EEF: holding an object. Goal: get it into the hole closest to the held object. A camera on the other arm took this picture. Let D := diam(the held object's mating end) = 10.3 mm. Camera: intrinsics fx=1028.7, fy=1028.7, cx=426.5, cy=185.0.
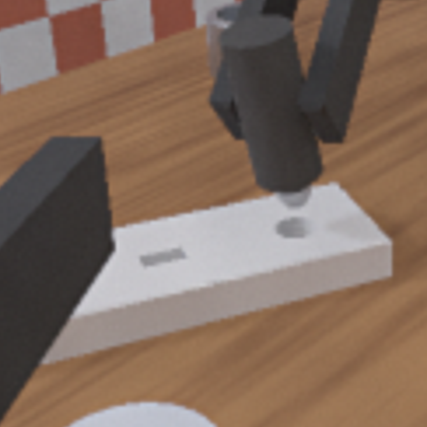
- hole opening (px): (295, 227)
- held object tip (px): (296, 201)
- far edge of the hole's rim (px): (295, 217)
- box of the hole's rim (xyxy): [274, 217, 317, 238]
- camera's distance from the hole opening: 28.4 cm
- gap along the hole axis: 8 mm
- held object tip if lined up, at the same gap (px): (294, 201)
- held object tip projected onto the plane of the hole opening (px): (297, 227)
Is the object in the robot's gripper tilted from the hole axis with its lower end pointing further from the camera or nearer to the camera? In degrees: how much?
5° further
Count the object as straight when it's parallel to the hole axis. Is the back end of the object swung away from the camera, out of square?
No
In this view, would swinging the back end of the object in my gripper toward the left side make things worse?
Yes
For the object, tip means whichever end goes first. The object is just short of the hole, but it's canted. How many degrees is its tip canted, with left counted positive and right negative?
-9°
